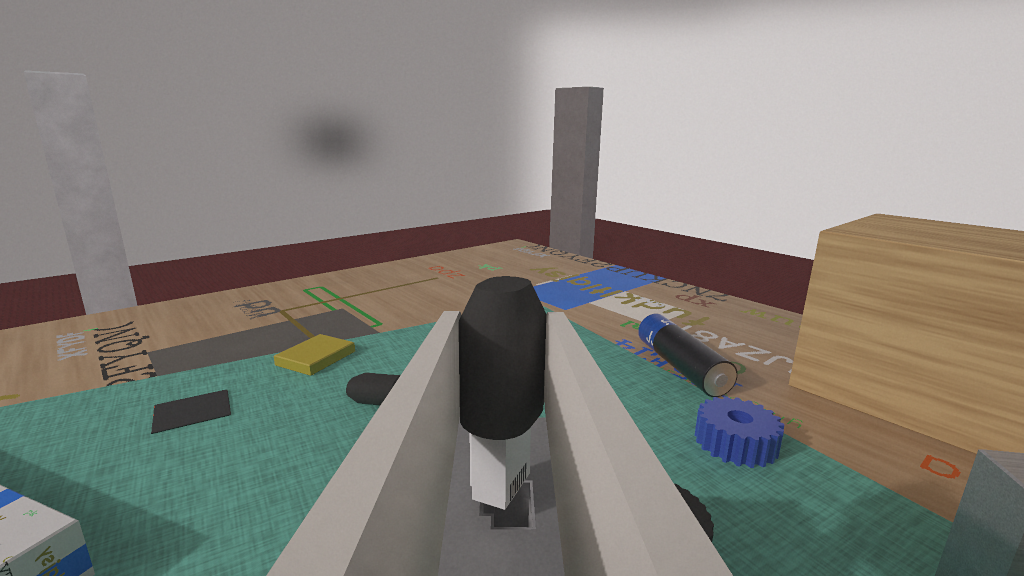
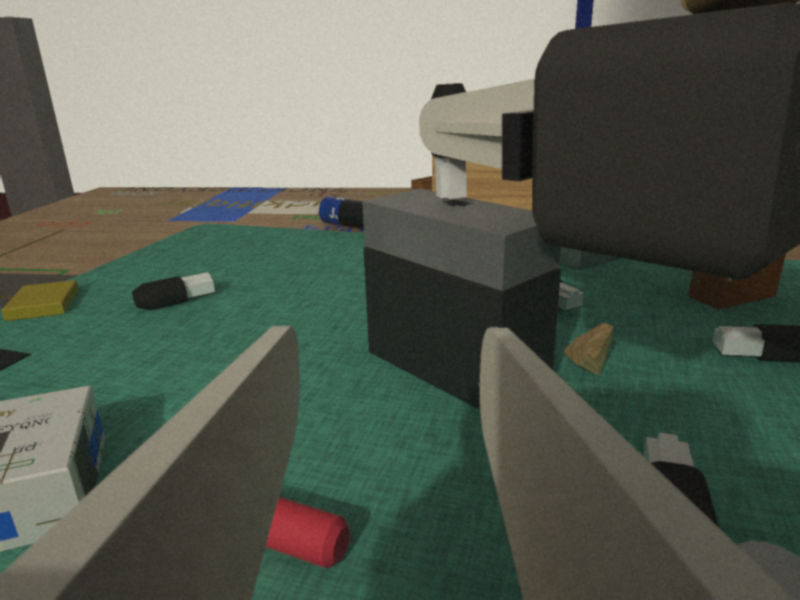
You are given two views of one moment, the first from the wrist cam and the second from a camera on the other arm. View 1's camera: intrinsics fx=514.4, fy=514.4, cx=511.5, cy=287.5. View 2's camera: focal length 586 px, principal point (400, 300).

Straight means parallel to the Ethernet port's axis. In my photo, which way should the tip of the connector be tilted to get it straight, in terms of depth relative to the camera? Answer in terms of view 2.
Away from the camera
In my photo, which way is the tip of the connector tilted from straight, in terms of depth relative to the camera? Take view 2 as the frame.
Toward the camera
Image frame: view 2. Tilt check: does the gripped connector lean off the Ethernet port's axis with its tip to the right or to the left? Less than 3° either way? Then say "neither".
neither
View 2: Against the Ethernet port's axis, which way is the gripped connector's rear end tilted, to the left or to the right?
left
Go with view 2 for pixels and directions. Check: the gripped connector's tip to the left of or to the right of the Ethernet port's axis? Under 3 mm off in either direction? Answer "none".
none
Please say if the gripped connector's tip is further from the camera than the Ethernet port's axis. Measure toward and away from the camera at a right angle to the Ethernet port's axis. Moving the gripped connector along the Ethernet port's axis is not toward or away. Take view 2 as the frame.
no
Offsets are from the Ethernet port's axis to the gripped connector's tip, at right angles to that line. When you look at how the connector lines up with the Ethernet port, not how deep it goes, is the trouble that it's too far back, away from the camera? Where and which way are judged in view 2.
No
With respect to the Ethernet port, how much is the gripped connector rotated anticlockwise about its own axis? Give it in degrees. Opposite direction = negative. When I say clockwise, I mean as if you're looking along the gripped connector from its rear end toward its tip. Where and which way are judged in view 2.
-25
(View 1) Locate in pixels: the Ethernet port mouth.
(512, 503)
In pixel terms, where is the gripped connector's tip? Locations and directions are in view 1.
(502, 487)
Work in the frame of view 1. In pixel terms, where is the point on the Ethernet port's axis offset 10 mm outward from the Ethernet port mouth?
(513, 458)
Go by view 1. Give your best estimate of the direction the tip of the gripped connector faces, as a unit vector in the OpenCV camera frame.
[-0.01, 0.96, 0.26]
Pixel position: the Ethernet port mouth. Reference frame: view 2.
(458, 202)
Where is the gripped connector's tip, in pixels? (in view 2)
(452, 195)
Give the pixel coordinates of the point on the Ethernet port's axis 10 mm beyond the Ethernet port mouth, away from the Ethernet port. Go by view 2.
(458, 176)
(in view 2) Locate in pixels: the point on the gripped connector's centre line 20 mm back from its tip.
(450, 141)
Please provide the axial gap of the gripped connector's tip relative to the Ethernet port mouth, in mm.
2.8
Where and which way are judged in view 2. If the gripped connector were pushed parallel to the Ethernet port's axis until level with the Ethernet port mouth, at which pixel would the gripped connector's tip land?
(452, 203)
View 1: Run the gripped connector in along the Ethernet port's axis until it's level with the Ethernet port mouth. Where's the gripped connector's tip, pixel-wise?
(501, 499)
